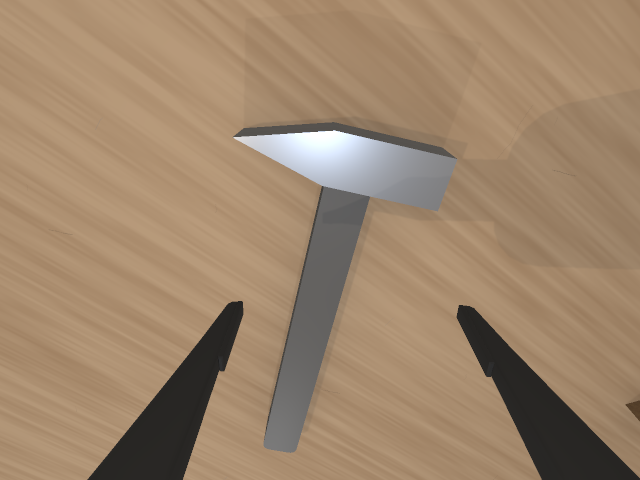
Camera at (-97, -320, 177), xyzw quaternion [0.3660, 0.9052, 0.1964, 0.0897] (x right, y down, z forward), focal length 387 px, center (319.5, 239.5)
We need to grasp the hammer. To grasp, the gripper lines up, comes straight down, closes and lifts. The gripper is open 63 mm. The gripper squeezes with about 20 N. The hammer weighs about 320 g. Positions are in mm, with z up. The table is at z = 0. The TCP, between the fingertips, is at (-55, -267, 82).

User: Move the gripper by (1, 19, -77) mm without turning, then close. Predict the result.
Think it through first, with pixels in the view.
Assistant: Open fingertips: (301, 241) and (430, 243)
Their height above the table: 5 mm
Way in: clear.
The fingers overlap it by 12 mm from their tips.
Width at the pads: 20 mm
Once gripped, the pads press on it head-on.
Weight: about 320 g
Center of mass: (353, 184), 33 mm horizontally from the middle of where it's gripped
The pads can hold that.
Answer: It's held firmly, and lifts cleanly.

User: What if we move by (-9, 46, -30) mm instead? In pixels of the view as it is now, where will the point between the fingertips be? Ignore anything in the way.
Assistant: (441, 321)

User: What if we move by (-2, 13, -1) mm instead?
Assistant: (382, 328)
